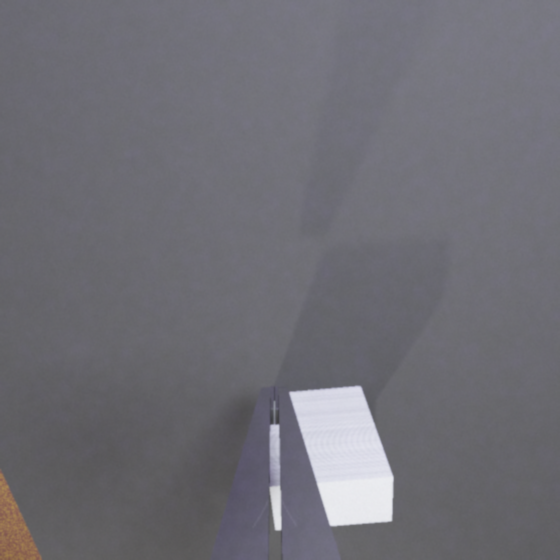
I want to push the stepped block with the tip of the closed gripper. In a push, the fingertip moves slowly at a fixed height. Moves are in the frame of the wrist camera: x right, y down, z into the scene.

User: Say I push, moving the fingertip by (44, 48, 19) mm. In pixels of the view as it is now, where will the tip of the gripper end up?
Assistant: (358, 473)

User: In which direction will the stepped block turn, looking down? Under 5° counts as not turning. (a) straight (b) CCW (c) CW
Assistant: c

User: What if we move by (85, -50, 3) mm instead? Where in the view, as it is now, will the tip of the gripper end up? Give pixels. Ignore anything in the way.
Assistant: (452, 287)

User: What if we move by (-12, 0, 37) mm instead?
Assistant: (255, 373)

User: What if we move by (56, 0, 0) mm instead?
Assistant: (394, 393)

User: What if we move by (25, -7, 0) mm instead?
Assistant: (327, 378)

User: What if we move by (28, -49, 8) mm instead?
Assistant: (332, 288)

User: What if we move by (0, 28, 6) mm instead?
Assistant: (274, 446)
